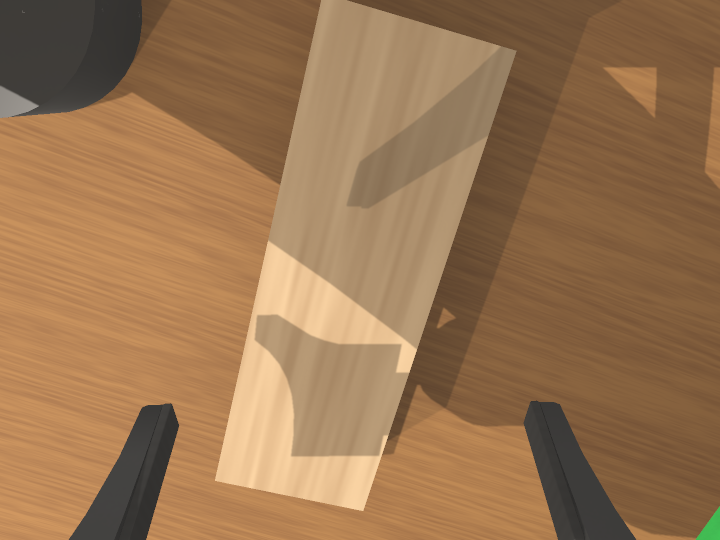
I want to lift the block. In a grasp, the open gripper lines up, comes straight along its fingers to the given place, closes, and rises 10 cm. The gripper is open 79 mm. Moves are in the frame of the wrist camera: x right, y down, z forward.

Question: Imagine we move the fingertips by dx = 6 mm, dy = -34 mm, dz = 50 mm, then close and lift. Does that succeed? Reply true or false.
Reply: true

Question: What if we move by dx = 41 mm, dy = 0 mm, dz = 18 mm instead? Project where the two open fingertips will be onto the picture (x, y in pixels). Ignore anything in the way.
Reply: (359, 395) and (663, 392)

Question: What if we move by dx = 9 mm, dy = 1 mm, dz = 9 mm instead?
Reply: (226, 407) and (551, 405)

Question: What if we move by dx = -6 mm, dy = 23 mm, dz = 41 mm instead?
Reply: (203, 452) and (465, 450)

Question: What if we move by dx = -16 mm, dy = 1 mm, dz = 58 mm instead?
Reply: (189, 370) and (426, 369)

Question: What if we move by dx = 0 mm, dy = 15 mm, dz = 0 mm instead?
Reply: (176, 480) and (526, 476)
